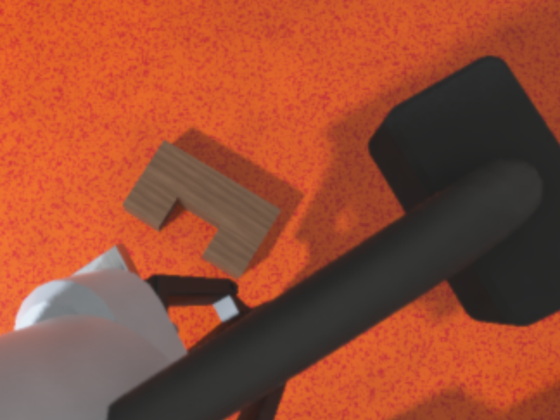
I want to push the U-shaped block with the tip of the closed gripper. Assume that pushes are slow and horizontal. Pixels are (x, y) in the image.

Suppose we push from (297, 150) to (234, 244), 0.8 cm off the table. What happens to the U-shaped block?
It slides, and turns clockwise by about 40° (seen from above).
